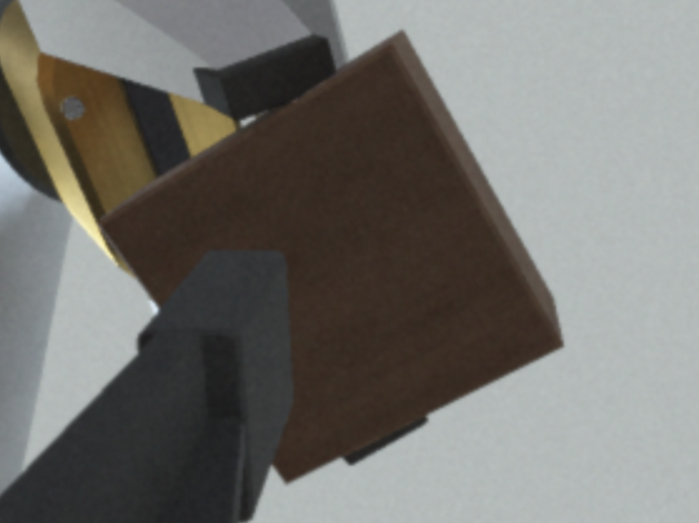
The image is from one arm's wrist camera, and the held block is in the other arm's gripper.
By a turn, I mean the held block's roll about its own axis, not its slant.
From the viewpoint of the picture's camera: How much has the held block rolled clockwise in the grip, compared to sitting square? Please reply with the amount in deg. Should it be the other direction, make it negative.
-19
